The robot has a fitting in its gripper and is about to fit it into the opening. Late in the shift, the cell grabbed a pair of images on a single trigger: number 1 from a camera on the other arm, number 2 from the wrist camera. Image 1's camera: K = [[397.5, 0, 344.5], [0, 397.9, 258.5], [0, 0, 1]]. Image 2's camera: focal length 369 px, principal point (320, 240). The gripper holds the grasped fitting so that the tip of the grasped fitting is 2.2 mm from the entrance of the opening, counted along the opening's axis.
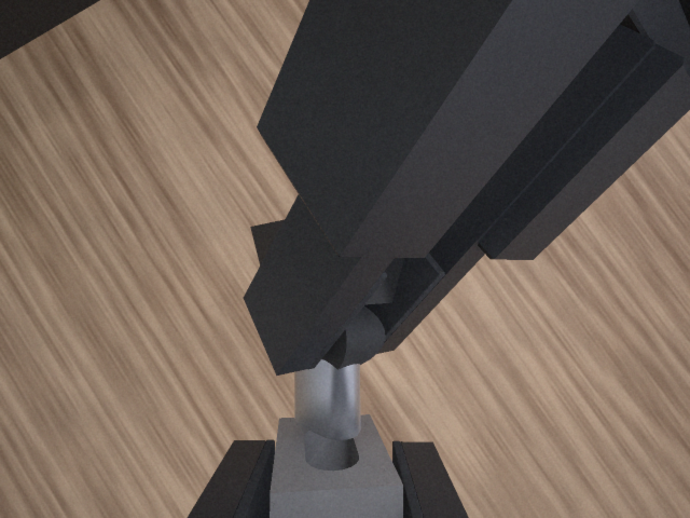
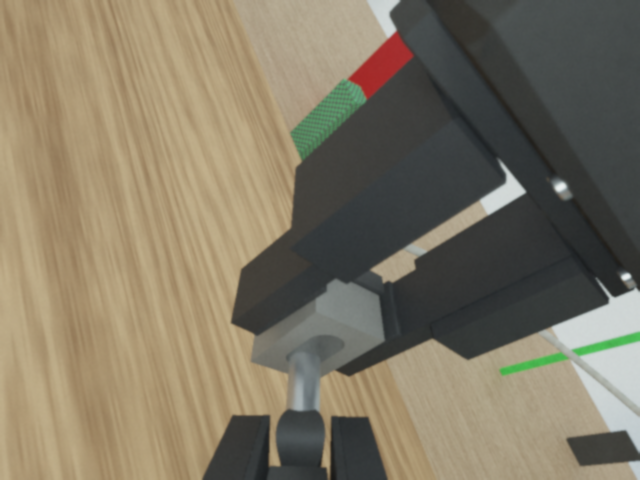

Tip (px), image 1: (326, 426)
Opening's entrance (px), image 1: (330, 445)
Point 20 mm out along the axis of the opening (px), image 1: (330, 360)
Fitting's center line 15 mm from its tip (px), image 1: (326, 366)
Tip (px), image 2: (305, 365)
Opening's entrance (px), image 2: (314, 351)
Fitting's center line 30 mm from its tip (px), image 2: (299, 475)
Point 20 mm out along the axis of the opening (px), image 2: (313, 418)
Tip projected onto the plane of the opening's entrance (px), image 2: (305, 359)
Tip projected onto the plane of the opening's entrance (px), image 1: (326, 435)
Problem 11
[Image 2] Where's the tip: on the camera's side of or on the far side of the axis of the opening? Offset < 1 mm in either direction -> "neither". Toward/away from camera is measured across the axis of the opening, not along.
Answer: Far side
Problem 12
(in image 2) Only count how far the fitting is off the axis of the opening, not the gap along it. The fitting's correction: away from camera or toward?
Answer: Toward the camera.
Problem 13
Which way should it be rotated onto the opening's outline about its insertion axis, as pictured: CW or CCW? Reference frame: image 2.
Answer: CW
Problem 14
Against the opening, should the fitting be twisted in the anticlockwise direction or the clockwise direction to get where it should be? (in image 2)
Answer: clockwise
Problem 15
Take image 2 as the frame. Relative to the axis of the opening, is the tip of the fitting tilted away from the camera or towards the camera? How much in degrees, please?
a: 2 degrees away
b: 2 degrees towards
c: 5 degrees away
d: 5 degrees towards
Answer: b
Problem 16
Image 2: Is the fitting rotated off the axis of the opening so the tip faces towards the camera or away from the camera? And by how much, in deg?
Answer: Towards, 2 degrees
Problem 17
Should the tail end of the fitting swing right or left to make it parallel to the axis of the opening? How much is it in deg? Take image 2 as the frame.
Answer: Right, 1 degree
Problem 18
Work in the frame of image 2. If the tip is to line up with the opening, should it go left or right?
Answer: Right
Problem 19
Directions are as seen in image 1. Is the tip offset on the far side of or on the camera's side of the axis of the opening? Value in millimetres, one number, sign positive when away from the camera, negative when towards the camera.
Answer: +5.6
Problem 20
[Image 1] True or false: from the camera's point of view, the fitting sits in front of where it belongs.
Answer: False
